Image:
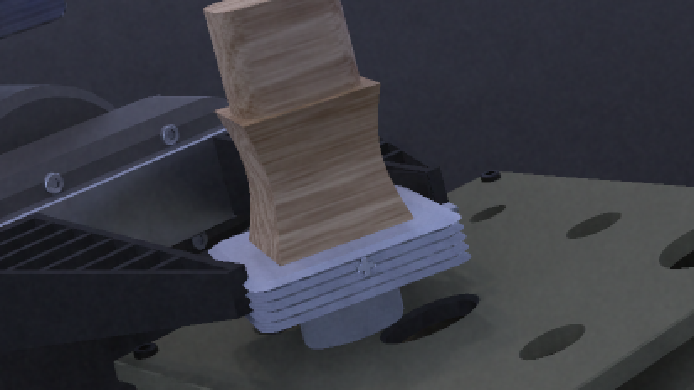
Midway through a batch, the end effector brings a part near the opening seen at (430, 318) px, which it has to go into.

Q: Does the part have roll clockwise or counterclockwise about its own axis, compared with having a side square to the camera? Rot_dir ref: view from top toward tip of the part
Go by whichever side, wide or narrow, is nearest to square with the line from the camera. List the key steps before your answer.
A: Across its tip, its midline runs from (309, 346) to (400, 312)
Square to the camera, that would run from (307, 342) to (403, 316)
So it's rolled about 14° counterclockwise
Final answer: counterclockwise
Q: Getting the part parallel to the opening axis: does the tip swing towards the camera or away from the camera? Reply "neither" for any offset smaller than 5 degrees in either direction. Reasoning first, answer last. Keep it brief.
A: If it were straight, the part would be seen about 70° from end-on
It's seen about 70° from end-on
Its top leans 70 - 70 = 0°
Final answer: neither
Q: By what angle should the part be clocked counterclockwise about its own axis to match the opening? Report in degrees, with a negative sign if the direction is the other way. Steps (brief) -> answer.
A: Across its tip, its midline runs from (309, 346) to (400, 312)
Matched to the opening, that would run from (317, 350) to (392, 309)
So it's rolled about 20° clockwise
Final answer: +20
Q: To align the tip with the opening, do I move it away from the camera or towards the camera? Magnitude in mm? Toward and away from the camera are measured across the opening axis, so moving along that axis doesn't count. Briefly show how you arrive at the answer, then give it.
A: Tip at (355, 329), opening at (430, 318)
Gap along the axis ≈ 0.2 mm
Pushed straight in, it lands at (355, 330)
Its miss has a component of 7.7 px away from the camera
Scale that way ≈ 1.73 px/mm
Offset = 7.7 / 1.73 = 4.5 mm
Final answer: 4.5 mm towards
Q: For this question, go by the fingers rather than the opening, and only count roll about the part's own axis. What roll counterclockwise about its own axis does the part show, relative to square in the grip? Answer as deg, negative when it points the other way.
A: -22
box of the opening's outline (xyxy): [384, 295, 474, 341]
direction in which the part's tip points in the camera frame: [0.24, 0.96, 0.13]
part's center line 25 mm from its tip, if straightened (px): (326, 215)
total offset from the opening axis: 16.1 mm
